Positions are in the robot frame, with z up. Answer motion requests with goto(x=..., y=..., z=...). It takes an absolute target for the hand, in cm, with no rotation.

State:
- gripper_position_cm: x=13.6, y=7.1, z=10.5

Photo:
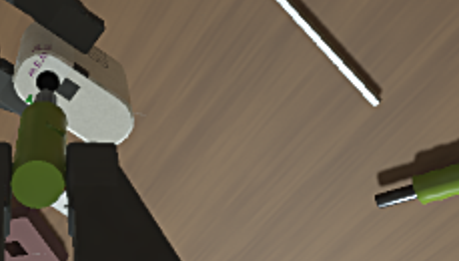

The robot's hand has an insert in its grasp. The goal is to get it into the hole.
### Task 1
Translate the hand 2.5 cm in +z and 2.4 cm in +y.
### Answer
goto(x=13.6, y=9.5, z=13.0)
